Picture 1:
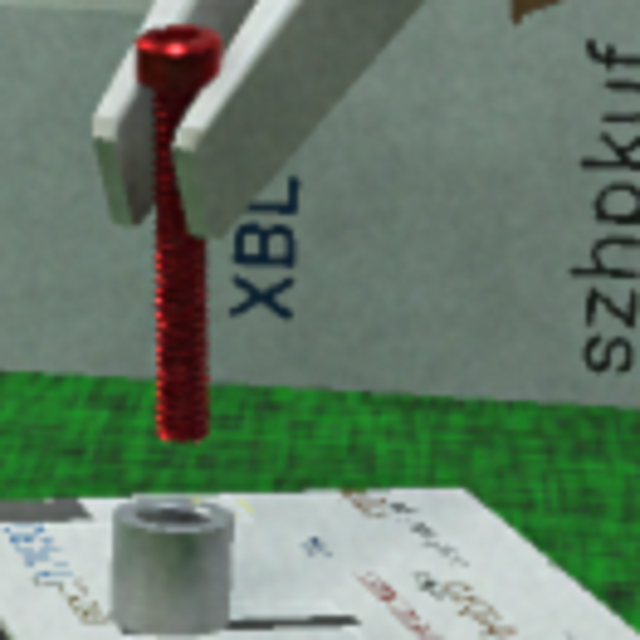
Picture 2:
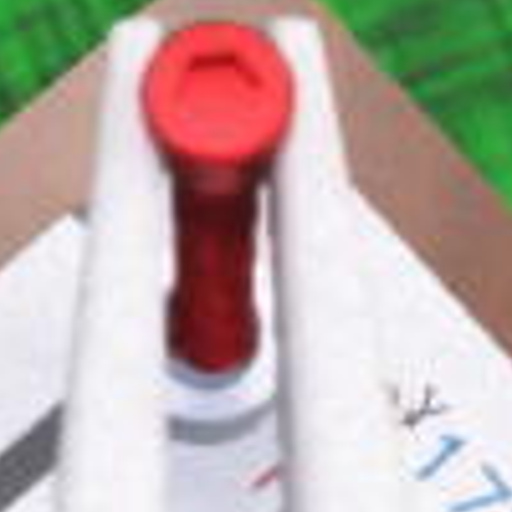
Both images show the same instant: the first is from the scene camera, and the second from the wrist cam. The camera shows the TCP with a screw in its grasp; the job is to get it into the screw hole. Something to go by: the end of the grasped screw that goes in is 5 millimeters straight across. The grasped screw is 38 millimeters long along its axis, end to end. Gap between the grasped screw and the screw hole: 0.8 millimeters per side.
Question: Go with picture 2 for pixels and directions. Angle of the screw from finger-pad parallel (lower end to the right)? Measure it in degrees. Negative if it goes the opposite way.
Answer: 0
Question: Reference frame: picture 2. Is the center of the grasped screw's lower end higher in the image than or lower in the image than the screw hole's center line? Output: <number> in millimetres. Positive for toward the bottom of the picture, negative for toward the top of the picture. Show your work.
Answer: Lower end at (212, 338), screw hole at (206, 331)
Gap along the axis ≈ 7.2 mm
Pushed straight in, it lands at (210, 359)
Its miss has a component of 28.3 px toward the bottom of the picture
Scale that way ≈ 15.95 px/mm
Offset = 28.3 / 15.95 = 1.8 mm
Answer: 1.8
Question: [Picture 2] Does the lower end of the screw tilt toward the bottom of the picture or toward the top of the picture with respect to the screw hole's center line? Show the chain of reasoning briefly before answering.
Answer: Lower end at (212, 338)
30 mm back along its center line: (216, 148)
If it were straight, that would be at (222, 226)
The difference has a component of 79.3 px toward the top of the picture
At about 19.37 px/mm, that's 79.3 / 19.37 = 4.1 mm
Its top leans asin(4.1 / 30) = 8° that way, so its lower end points toward the bottom of the picture
Answer: Down
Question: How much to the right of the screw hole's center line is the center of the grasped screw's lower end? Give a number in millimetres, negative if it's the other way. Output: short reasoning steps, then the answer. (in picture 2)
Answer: Lower end at (212, 338), screw hole at (206, 331)
Gap along the axis ≈ 7.2 mm
Pushed straight in, it lands at (210, 359)
Its miss has a component of 3.8 px to the right
Scale that way ≈ 15.86 px/mm
Offset = 3.8 / 15.86 = 0.2 mm
Answer: 0.2
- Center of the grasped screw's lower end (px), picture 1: (183, 434)
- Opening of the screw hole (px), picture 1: (173, 514)
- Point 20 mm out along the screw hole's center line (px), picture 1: (183, 301)
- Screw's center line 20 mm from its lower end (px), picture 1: (180, 227)
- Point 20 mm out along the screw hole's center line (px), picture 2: (211, 263)
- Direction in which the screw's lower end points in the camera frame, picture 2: [0.04, 0.51, 0.86]
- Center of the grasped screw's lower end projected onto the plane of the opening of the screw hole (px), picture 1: (179, 509)
